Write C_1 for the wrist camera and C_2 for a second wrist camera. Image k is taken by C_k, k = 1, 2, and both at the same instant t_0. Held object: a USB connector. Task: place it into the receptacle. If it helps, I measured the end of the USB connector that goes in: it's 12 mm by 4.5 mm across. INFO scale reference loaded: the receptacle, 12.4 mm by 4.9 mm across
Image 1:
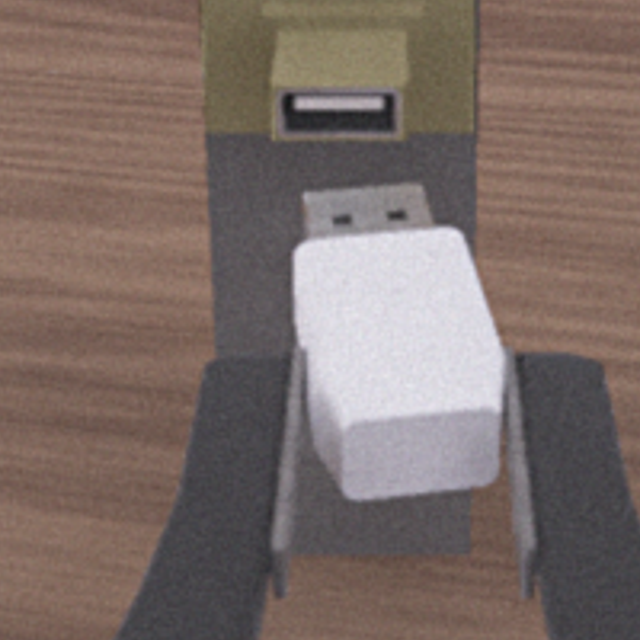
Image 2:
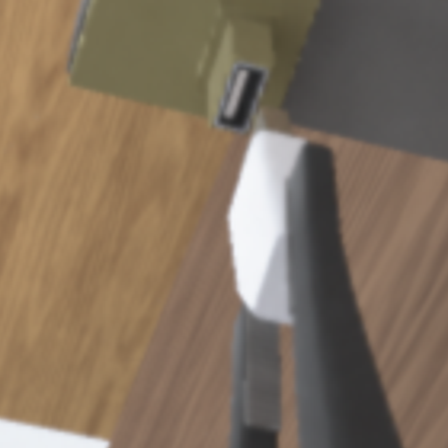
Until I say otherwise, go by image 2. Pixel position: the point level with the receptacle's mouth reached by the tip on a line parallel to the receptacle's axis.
x=259, y=87

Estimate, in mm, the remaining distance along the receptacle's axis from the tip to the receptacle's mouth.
14.7 mm

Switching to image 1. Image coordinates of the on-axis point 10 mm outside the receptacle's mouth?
x=335, y=160

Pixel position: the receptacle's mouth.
x=339, y=113

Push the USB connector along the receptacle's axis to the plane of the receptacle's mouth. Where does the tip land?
x=365, y=133

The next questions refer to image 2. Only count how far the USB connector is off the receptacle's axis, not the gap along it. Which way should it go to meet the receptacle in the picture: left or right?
Left

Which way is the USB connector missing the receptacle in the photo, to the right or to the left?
It's missing it to the right.

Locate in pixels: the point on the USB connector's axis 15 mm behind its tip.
x=274, y=192

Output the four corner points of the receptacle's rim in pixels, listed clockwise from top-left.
x=237, y=64, x=265, y=71, x=244, y=130, x=217, y=123

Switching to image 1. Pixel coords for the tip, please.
x=362, y=206

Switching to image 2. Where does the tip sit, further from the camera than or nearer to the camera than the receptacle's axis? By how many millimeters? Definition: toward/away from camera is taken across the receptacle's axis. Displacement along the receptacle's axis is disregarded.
1.9 mm nearer

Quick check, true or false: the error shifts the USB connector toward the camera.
True

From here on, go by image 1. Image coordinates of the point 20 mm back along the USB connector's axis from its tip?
x=391, y=329

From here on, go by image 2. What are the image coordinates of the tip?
x=263, y=141

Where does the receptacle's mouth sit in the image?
x=241, y=97

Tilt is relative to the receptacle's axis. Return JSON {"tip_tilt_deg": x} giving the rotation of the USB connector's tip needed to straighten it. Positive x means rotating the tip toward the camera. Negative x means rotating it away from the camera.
{"tip_tilt_deg": 8}

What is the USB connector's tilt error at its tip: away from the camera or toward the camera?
The tip is off by 8° away from the camera.

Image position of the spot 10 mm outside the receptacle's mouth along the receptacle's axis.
x=242, y=134
